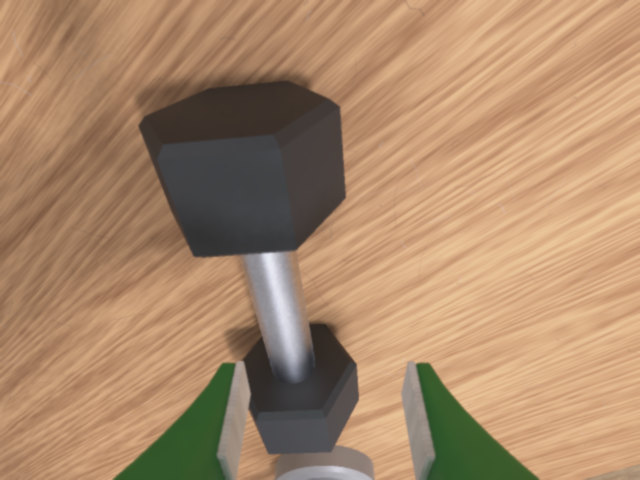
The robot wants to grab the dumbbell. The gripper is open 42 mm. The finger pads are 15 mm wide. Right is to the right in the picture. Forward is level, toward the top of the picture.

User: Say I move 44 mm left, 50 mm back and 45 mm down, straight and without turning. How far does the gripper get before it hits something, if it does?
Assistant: All the way

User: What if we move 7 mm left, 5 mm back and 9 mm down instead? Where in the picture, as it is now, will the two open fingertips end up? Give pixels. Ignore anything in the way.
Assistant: (229, 359) and (371, 359)

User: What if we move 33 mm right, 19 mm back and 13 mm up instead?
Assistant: (367, 460) and (522, 461)
